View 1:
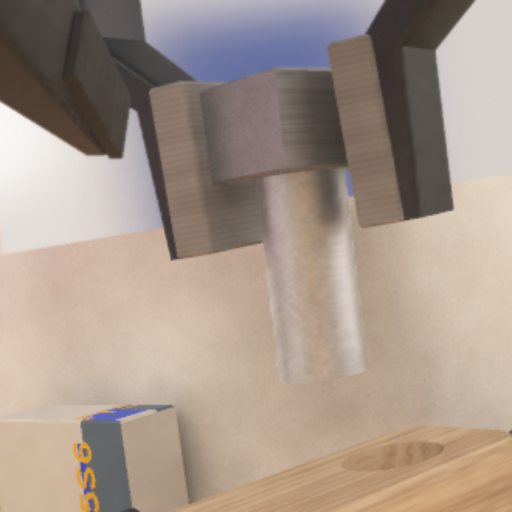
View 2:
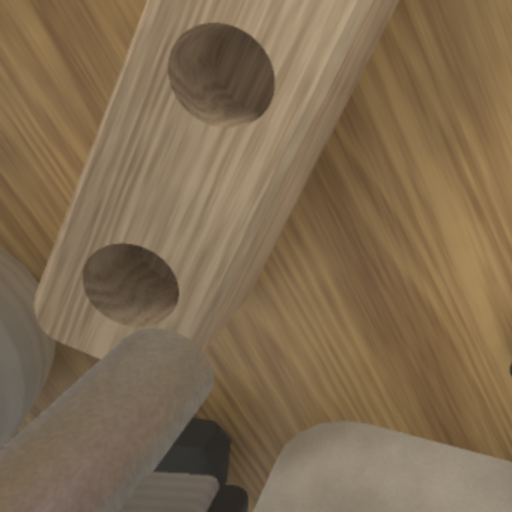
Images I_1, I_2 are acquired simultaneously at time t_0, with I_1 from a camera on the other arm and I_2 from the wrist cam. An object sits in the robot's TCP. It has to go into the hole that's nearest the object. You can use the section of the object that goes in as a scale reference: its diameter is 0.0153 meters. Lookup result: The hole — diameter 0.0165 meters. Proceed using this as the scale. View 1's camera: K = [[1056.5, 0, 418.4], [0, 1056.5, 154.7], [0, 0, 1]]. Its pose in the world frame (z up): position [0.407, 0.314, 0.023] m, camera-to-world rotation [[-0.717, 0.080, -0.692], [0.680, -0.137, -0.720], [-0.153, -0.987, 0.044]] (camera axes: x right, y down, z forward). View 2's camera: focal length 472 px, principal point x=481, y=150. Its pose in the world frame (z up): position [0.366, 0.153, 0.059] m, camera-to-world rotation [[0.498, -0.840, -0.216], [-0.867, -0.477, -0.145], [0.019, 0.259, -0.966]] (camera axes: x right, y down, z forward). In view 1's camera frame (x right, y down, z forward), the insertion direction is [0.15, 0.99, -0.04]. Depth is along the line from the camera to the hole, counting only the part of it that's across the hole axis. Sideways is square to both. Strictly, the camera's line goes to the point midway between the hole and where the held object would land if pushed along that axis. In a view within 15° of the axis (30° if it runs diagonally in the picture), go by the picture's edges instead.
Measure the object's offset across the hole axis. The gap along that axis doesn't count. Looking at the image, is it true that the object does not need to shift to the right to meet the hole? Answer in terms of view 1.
No
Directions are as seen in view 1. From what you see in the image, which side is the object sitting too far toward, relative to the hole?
The left
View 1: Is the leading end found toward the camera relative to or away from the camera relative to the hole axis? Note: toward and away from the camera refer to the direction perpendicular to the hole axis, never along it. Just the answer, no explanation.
Away
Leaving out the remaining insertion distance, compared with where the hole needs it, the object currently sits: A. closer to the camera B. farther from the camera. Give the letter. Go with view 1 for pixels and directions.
B
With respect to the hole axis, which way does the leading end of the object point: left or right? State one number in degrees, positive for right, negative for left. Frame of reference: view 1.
-1.8
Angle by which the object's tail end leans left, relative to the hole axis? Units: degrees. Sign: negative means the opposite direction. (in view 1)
-1.8
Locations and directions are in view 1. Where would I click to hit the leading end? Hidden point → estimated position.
x=323, y=373
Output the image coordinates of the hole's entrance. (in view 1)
x=392, y=455
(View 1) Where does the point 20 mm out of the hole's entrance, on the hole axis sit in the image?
x=373, y=330
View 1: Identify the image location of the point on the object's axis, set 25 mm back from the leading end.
x=306, y=227
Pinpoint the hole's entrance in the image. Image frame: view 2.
x=131, y=286
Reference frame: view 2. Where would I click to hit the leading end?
x=163, y=370
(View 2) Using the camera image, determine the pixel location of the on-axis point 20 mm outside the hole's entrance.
x=27, y=365
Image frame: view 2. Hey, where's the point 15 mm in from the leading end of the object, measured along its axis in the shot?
x=84, y=459
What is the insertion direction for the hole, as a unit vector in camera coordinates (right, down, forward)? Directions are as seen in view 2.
[-0.02, -0.26, 0.97]
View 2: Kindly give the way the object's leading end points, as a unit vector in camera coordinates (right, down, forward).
[0.01, -0.28, 0.96]
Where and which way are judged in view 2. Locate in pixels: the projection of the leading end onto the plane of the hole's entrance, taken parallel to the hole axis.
x=209, y=320
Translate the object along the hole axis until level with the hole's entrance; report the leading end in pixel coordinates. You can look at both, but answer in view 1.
x=335, y=450
